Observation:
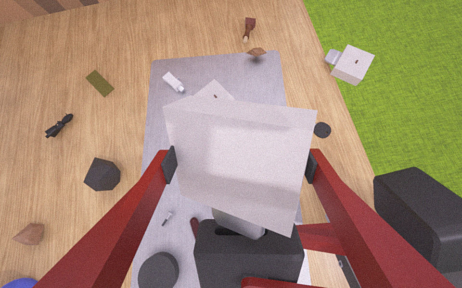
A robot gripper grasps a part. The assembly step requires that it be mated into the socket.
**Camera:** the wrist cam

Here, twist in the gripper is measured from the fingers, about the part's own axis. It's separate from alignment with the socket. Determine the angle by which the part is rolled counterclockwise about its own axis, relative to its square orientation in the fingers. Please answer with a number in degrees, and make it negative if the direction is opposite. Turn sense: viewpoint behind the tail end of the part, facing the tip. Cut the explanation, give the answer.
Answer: -25
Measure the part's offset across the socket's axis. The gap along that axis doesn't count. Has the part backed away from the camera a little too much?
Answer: No
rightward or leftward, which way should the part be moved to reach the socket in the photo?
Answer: rightward
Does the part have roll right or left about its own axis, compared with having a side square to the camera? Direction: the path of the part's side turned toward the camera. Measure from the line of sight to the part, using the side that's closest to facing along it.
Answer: left
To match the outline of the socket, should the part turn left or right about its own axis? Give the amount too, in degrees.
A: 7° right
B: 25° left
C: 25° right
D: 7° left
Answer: C
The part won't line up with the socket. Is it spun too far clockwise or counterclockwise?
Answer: It's spun 25° too far clockwise.
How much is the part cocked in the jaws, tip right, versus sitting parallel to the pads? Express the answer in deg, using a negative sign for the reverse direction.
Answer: 0
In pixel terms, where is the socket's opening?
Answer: [240, 230]
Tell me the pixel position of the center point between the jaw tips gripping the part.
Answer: [237, 154]
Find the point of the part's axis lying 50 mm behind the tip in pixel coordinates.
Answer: [236, 156]
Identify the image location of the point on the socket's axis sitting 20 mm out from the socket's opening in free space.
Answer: [240, 207]
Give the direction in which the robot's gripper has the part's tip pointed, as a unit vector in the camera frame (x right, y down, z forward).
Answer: [0.03, 0.88, 0.48]
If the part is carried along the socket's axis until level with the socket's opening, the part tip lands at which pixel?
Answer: [237, 234]
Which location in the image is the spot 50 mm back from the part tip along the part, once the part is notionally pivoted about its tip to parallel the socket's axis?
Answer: [236, 156]
